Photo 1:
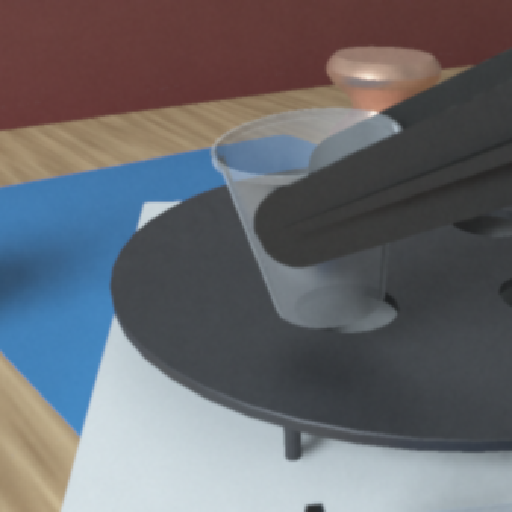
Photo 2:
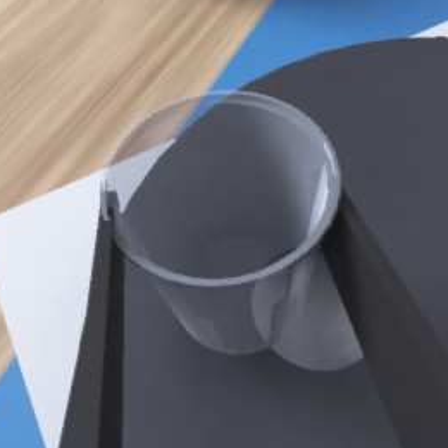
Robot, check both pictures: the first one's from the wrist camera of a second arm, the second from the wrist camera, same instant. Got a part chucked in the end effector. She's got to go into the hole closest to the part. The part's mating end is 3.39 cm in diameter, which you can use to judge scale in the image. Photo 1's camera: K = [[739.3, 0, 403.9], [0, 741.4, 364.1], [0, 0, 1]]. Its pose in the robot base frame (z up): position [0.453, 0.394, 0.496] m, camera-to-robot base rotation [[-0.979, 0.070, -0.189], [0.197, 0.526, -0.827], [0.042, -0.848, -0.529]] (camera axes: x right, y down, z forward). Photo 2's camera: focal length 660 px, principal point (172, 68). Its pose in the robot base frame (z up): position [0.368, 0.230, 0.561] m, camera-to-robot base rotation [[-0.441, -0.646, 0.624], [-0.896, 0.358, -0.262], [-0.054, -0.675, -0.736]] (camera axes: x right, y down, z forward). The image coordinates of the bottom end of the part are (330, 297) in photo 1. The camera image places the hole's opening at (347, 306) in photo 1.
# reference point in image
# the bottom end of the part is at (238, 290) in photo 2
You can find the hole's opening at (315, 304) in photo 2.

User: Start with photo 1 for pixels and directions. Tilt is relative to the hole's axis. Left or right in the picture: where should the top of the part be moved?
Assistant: Right
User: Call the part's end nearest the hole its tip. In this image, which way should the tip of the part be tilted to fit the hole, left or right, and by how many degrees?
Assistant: Left, 6 degrees
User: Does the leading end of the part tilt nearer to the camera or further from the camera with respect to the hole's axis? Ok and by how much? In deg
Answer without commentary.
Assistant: 4 degrees further
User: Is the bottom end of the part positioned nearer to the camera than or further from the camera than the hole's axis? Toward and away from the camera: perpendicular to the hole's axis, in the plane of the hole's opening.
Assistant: nearer
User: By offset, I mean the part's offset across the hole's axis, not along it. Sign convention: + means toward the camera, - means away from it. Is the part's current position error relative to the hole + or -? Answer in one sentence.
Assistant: The error is +.
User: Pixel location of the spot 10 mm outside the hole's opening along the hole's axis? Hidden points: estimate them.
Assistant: (347, 280)
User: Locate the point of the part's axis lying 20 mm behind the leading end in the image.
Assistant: (321, 238)
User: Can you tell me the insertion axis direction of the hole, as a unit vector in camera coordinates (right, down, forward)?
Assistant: [-0.04, 0.85, 0.53]
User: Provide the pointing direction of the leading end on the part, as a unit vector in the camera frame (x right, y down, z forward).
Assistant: [0.07, 0.80, 0.59]
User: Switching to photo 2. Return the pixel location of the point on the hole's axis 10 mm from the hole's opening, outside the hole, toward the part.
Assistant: (319, 289)
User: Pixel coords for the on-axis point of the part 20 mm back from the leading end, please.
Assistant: (230, 250)
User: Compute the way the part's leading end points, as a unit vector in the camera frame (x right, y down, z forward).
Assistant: [0.16, 0.73, 0.67]
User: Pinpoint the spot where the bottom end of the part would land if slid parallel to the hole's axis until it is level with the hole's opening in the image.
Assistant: (237, 312)
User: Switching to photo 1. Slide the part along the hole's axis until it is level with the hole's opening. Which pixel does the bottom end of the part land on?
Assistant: (330, 338)
